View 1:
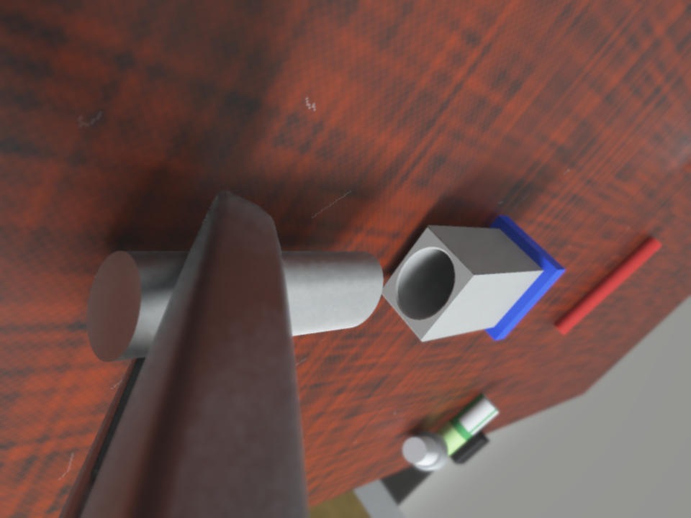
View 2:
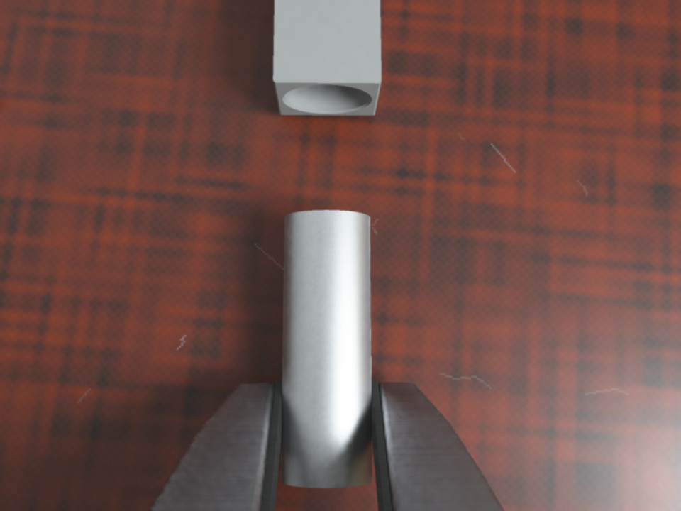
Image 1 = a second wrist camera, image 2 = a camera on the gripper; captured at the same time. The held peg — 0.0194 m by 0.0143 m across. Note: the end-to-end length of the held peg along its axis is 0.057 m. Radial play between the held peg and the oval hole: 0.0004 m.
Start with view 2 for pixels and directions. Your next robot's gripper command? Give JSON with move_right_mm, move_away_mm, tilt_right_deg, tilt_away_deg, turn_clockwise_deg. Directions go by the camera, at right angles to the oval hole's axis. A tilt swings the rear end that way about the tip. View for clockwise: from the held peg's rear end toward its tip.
{"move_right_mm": 0.0, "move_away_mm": 0.2, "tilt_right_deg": 0, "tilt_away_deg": 0, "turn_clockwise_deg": 0}

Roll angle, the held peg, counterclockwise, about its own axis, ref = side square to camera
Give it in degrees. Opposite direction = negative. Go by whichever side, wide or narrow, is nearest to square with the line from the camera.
0
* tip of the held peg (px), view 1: (353, 289)
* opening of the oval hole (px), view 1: (424, 283)
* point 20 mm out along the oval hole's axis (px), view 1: (376, 287)
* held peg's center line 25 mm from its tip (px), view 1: (269, 296)
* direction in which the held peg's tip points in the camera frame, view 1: [0.66, 0.00, 0.75]
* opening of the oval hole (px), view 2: (327, 100)
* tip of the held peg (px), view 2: (327, 217)
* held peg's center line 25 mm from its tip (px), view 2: (326, 328)
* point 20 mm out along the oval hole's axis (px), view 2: (327, 182)
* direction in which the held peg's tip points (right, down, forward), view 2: [0.00, -0.99, 0.17]
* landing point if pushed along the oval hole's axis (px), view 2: (327, 99)
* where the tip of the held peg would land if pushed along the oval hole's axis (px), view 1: (424, 284)
